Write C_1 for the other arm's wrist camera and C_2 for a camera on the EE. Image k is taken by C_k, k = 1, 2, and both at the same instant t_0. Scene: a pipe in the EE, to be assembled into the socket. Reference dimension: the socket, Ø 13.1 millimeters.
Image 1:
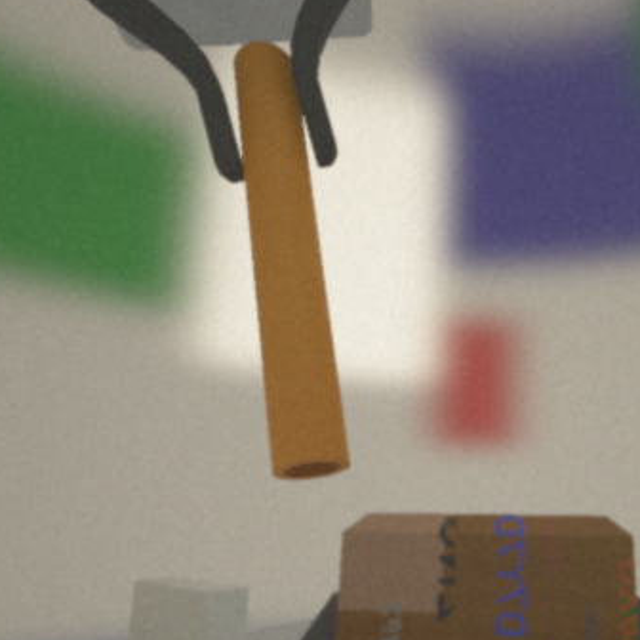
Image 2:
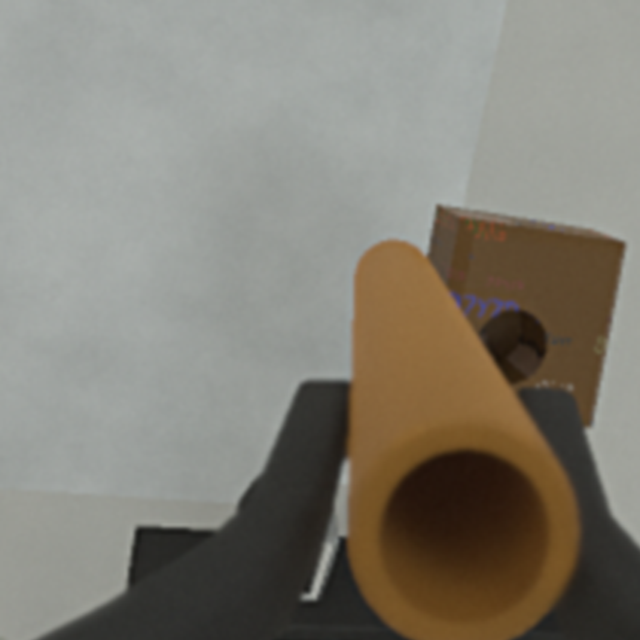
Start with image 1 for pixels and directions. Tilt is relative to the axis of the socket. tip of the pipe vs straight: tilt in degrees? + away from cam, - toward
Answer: -5°
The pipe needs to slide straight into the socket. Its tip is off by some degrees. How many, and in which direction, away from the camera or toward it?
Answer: 5 degrees, toward the camera.
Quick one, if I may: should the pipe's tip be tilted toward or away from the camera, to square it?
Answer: Away
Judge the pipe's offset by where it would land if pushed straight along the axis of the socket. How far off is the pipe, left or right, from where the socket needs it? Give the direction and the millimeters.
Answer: 22 mm left
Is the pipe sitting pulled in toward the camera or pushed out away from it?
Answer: Pushed out away from the camera, 15 mm.
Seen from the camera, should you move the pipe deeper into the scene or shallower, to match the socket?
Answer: Shallower
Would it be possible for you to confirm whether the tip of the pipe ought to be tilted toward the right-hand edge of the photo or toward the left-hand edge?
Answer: It ought to be tilted toward the left-hand edge.
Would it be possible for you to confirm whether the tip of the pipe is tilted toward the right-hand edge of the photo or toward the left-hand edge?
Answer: It is tilted toward the right-hand edge.
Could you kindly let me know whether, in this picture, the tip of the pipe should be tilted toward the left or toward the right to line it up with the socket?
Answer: The tip should be tilted toward the left.
